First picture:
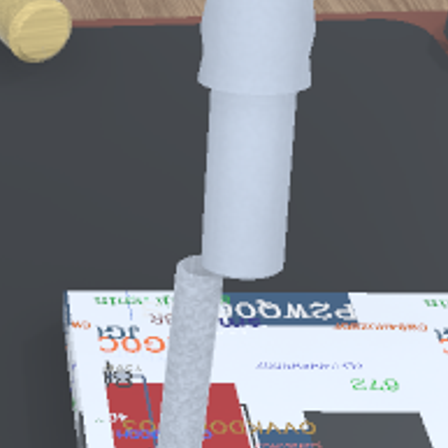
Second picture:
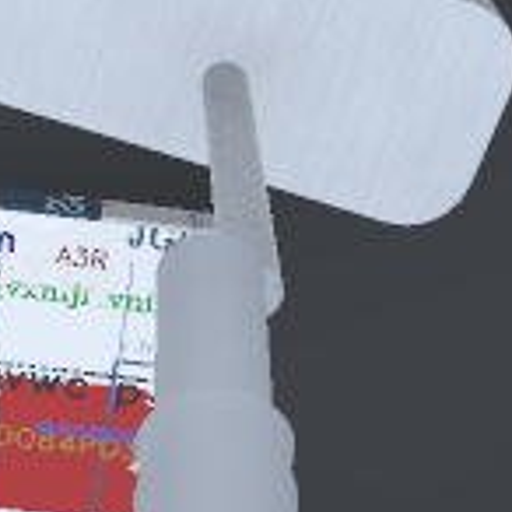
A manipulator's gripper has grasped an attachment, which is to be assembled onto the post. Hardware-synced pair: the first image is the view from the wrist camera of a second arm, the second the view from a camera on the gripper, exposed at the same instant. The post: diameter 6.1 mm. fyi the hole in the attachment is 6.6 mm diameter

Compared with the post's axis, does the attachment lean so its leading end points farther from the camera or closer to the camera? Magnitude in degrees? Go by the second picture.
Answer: closer, 12 degrees
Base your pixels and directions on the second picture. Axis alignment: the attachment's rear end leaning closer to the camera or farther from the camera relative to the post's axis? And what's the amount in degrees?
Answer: farther, 12 degrees
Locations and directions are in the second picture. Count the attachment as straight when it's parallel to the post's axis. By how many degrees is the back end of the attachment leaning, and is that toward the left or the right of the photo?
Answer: 2°, toward the left.
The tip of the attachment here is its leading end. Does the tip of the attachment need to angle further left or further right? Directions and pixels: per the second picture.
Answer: Further left
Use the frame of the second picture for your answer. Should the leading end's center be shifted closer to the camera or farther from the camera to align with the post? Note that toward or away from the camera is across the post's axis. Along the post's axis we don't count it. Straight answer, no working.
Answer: farther
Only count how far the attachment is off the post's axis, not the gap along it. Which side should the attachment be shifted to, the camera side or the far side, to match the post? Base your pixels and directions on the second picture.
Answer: The far side, 3.8 mm.
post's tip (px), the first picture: [200, 265]
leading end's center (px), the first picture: [241, 266]
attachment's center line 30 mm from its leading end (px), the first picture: [257, 32]
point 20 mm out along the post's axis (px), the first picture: [216, 127]
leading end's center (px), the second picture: [209, 273]
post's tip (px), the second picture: [252, 295]
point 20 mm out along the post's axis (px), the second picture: [265, 398]
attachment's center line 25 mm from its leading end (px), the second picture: [214, 455]
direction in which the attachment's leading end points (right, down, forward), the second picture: [0.01, -0.65, 0.76]
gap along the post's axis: 1.7 mm
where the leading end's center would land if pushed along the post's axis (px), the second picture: [209, 265]
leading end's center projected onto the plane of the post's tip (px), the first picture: [240, 277]
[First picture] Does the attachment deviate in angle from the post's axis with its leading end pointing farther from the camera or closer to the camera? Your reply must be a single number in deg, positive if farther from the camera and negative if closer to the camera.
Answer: -12
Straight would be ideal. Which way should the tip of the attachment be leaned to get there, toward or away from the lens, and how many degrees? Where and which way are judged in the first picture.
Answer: Away from the lens, 12°
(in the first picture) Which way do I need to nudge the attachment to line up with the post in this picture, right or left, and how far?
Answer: Left, 5.2 mm
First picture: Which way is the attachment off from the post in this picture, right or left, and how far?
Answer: Right, 5.2 mm
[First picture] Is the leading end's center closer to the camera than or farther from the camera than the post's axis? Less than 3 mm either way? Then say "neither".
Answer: neither
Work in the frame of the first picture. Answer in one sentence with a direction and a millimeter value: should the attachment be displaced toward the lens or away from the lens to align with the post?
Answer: It should be displaced 1.6 mm away from the lens.
